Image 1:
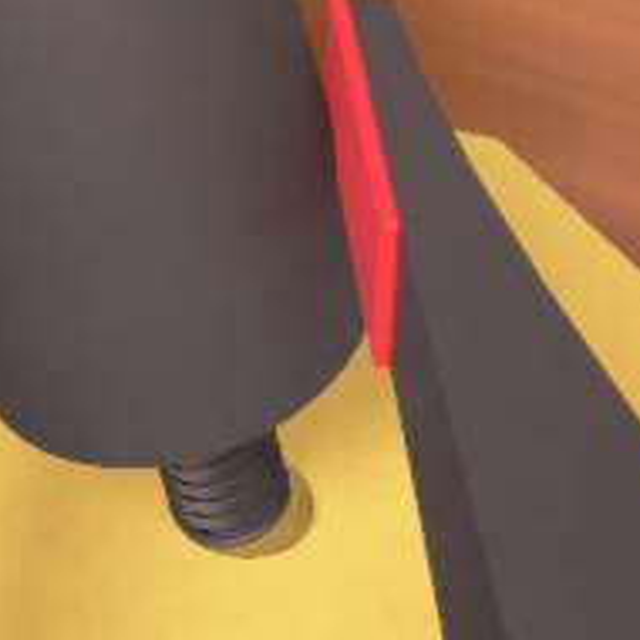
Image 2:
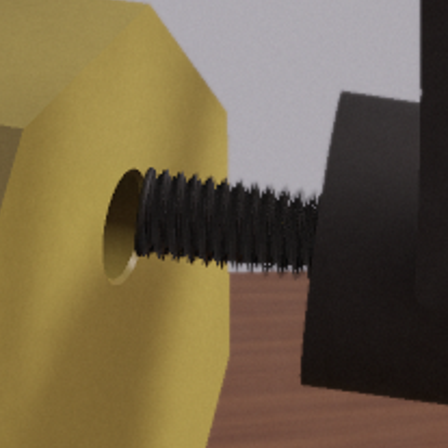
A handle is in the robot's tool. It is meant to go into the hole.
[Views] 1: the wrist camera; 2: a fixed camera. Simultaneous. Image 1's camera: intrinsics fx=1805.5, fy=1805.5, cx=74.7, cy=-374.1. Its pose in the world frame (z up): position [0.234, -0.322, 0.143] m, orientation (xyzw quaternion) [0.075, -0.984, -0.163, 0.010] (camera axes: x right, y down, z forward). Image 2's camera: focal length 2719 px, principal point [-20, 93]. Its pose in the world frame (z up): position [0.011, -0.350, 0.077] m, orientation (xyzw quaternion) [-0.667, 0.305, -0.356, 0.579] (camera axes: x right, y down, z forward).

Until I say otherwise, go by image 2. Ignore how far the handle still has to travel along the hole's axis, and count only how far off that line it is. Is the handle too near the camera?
No
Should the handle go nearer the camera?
Yes
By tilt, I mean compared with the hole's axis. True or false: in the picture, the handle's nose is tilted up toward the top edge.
False
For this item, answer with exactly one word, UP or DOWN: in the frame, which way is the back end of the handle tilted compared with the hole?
UP
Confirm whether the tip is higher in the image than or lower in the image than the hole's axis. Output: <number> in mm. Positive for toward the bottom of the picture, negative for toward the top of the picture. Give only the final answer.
-1.5
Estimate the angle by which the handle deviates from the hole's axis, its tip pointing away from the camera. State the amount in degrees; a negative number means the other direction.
-14
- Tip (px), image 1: [232, 501]
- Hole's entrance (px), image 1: [243, 495]
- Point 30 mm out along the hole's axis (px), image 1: [247, 97]
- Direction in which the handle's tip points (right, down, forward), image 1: [0.26, 0.91, 0.31]
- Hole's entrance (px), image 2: [125, 226]
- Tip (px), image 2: [141, 211]
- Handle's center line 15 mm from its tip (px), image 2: [316, 236]
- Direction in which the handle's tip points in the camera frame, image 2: [-0.98, -0.13, 0.18]
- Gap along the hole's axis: 1.0 mm
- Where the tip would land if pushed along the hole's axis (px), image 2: [130, 209]
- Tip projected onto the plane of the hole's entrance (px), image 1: [232, 513]
